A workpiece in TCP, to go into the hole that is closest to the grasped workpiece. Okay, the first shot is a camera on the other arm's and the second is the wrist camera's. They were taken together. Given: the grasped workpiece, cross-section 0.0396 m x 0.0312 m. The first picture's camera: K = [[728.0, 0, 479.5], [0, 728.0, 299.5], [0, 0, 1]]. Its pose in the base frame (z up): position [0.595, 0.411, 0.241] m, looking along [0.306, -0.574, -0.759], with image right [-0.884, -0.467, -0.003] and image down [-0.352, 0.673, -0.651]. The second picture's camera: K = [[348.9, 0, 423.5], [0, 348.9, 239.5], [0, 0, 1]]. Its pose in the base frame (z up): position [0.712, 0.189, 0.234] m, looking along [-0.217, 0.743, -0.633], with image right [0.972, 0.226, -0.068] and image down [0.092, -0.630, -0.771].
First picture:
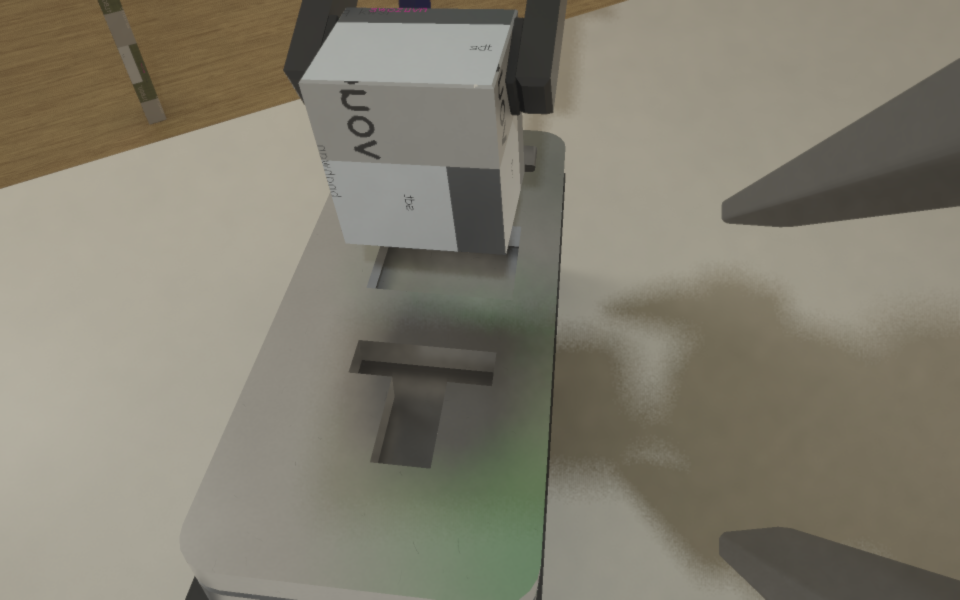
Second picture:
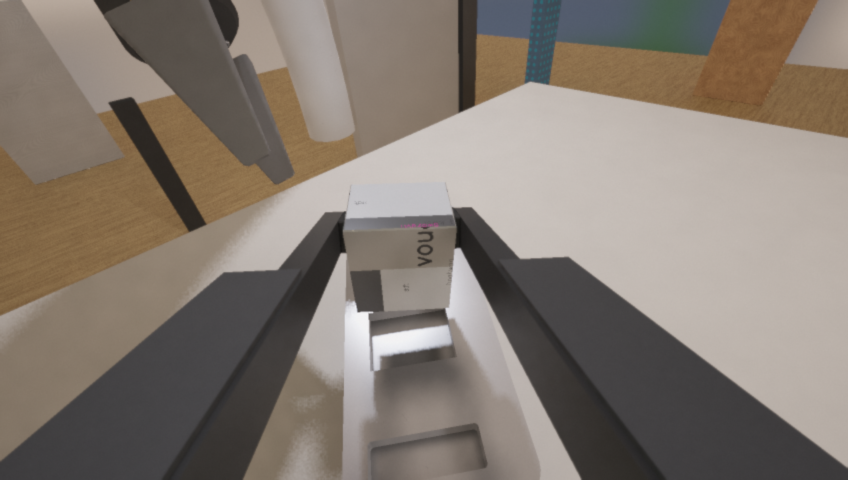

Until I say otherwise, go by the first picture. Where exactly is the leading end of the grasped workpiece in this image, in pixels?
(438,207)
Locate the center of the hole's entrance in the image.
(447,255)
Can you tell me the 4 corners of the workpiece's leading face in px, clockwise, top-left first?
(381,167), (522,174), (504,254), (348,243)
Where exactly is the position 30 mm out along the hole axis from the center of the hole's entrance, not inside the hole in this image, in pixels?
(444,168)
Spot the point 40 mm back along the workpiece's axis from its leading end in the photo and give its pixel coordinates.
(416,64)
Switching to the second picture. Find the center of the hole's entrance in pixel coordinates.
(409,333)
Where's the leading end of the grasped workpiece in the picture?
(402,284)
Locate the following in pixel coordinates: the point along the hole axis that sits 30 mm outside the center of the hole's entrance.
(404,297)
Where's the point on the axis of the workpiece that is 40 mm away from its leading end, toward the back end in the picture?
(399,214)
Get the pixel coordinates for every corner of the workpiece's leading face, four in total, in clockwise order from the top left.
(362,263), (440,260), (448,307), (358,312)
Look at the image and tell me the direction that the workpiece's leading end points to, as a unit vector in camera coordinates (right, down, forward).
[-0.01, 0.77, 0.64]
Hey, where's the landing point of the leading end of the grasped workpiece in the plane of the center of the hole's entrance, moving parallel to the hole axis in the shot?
(407,315)
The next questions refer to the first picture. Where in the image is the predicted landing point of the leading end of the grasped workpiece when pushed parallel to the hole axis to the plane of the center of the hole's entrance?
(441,281)
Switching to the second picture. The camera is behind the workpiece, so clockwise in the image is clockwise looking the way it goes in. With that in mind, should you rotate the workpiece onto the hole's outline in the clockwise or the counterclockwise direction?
Rotate it in the counterclockwise direction.
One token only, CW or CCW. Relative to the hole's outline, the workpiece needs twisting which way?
CCW
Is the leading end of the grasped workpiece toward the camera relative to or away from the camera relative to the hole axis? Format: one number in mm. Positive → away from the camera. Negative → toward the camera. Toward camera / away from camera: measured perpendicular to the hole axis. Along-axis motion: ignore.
10.9
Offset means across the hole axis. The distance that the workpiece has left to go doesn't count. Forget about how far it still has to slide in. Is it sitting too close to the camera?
No
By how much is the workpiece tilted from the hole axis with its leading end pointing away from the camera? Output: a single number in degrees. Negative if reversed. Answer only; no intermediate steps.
-4
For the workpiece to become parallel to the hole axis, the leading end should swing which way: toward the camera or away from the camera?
away
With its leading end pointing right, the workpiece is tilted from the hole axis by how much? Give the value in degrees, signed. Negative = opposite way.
-5
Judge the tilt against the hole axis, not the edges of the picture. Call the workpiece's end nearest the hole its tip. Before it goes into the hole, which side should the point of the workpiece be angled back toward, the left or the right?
It should be angled back toward the right.
